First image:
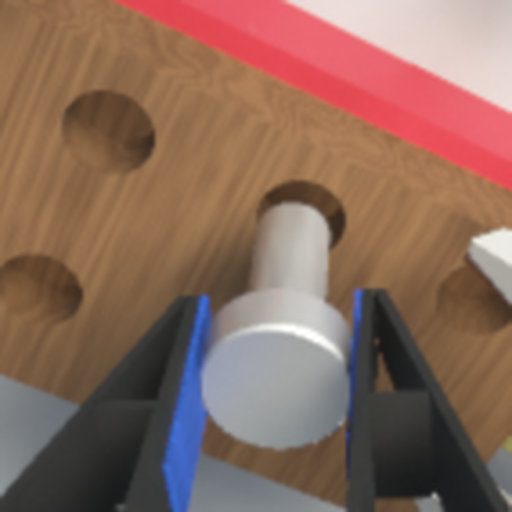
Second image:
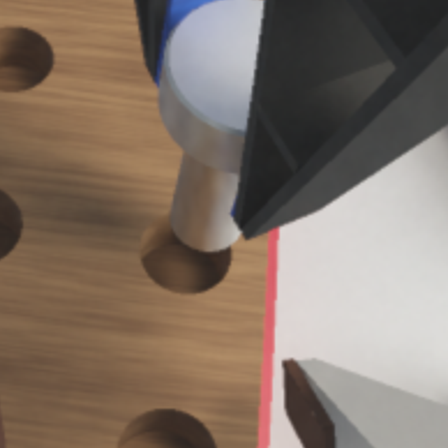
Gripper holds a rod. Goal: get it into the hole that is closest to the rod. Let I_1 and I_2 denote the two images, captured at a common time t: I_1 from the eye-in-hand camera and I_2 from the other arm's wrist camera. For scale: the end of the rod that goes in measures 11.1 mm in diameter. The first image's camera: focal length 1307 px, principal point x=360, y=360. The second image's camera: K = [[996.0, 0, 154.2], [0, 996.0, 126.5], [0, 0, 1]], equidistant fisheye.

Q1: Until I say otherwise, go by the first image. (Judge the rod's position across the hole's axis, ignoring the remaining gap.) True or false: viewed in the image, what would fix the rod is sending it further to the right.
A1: True
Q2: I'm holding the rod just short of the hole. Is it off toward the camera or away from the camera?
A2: It's off toward the camera.
